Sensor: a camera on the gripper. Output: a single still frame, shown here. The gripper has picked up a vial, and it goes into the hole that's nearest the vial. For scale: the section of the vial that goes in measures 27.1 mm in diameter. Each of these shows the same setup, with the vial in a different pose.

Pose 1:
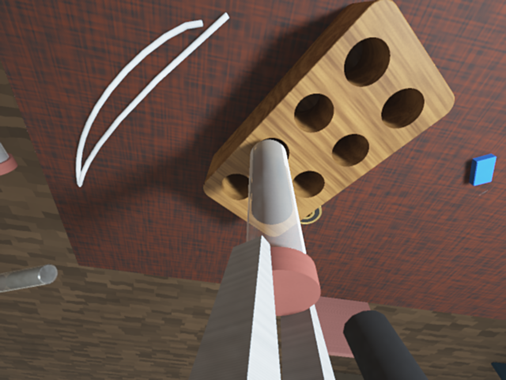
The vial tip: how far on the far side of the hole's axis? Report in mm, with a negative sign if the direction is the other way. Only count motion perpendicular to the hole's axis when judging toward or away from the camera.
-1.3
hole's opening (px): (271, 154)
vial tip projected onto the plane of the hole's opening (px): (267, 153)

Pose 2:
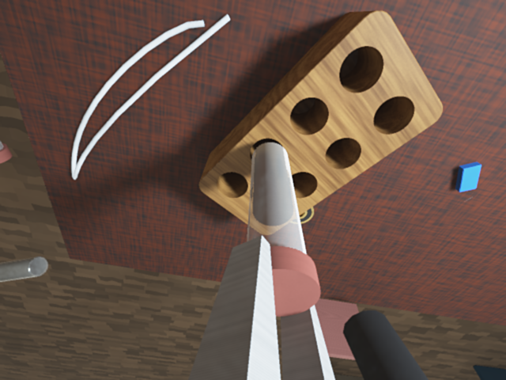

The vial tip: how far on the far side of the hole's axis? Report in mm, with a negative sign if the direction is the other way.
-1.1
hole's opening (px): (267, 154)
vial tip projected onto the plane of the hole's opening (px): (269, 153)

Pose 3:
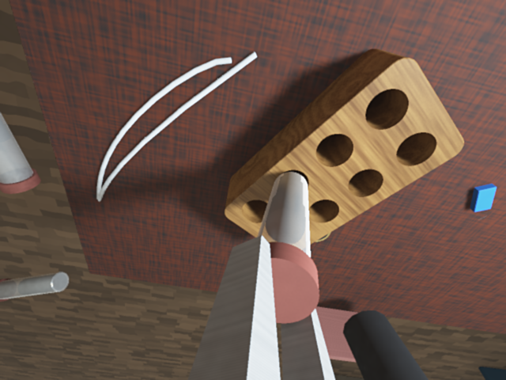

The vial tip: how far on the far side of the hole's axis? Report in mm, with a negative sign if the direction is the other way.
-1.1
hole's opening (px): (292, 184)
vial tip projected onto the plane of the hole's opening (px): (289, 183)
